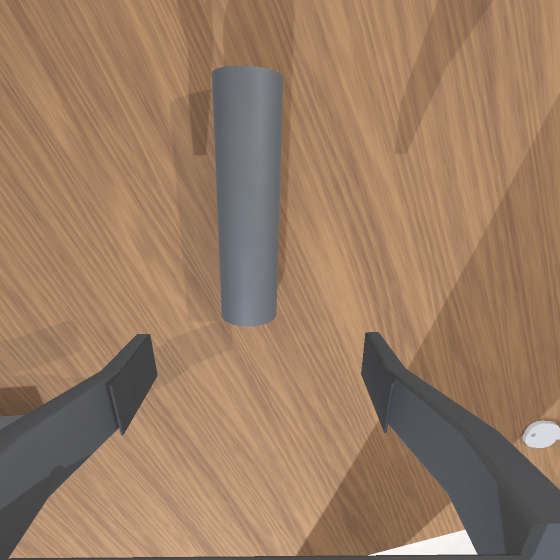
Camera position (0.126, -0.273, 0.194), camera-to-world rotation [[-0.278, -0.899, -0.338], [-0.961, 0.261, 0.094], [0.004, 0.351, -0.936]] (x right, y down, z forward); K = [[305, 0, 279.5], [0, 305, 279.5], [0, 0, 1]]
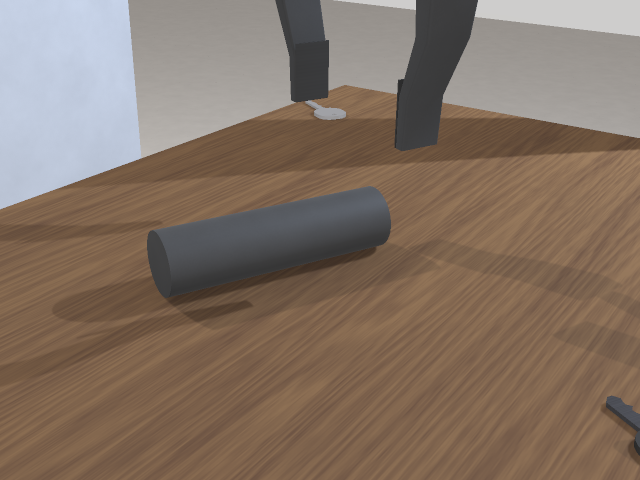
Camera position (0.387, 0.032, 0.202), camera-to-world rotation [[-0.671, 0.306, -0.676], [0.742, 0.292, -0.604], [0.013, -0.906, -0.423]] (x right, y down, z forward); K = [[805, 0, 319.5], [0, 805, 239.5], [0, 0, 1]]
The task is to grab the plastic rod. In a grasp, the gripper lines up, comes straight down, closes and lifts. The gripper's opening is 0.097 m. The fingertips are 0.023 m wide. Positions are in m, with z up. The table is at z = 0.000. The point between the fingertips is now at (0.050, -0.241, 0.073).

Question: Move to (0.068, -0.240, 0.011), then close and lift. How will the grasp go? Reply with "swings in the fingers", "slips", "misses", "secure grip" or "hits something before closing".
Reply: secure grip

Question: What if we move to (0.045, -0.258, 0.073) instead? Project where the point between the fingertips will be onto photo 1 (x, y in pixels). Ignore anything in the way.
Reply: (295, 354)

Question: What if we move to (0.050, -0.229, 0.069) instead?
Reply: (235, 355)

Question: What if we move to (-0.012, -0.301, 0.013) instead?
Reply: (372, 356)

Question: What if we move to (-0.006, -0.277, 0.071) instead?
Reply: (356, 424)

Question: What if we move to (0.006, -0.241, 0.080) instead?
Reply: (285, 435)

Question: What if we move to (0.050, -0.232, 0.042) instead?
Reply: (247, 326)

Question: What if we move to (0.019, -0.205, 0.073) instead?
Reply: (208, 420)
